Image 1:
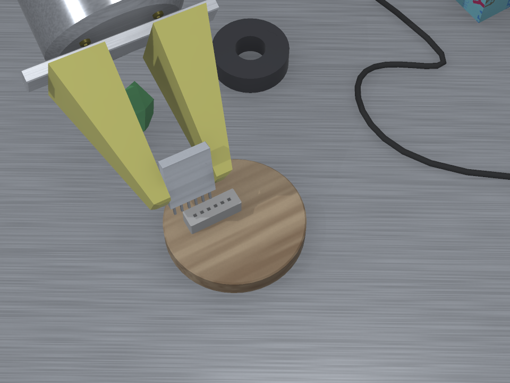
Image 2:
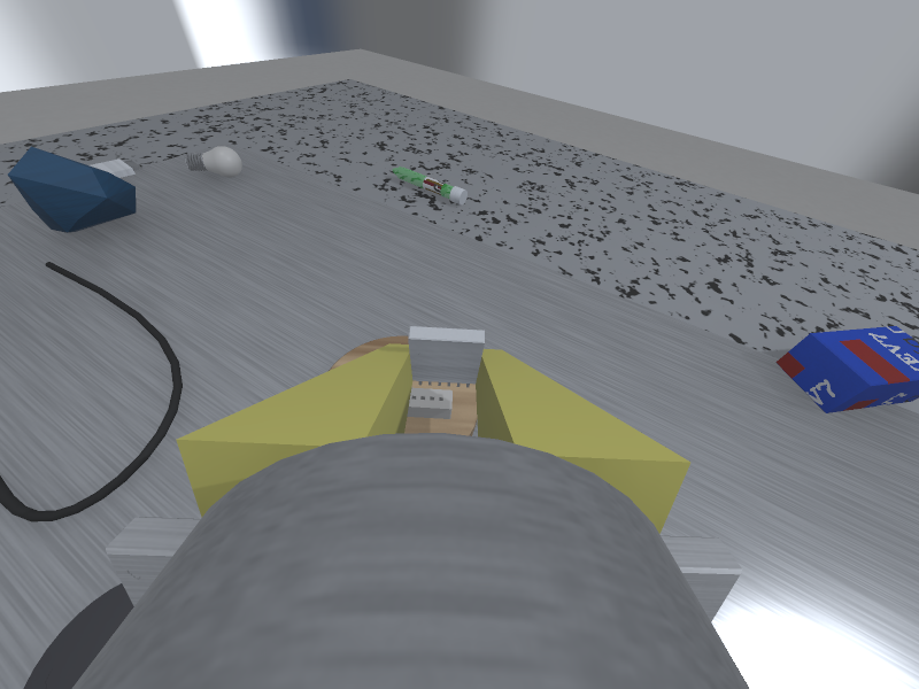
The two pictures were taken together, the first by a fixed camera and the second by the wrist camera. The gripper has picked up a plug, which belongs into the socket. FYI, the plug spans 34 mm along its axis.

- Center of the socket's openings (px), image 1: (212,207)
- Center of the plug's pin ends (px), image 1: (192,205)
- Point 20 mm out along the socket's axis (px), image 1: (210,184)
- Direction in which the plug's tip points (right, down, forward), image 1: [0.06, 0.65, 0.76]
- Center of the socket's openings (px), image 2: (418,397)
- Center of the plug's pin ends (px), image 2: (444,384)
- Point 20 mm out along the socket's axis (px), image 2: (418,365)
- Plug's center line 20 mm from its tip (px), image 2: (445,357)
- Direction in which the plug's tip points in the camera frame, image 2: [-0.06, 0.53, 0.84]
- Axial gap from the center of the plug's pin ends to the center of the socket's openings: 9.1 mm
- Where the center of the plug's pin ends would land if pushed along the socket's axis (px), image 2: (442,398)
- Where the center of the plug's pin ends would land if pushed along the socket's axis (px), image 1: (193,216)
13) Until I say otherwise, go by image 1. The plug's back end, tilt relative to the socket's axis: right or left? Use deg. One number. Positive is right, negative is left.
-3
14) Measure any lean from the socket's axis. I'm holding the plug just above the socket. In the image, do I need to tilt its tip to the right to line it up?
No
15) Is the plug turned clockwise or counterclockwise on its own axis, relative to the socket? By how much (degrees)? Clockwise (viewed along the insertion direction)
0°
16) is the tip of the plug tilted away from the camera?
no
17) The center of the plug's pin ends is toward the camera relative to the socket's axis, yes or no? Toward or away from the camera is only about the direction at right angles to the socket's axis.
Yes
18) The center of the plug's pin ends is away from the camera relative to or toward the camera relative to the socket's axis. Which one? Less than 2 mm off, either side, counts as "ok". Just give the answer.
Toward
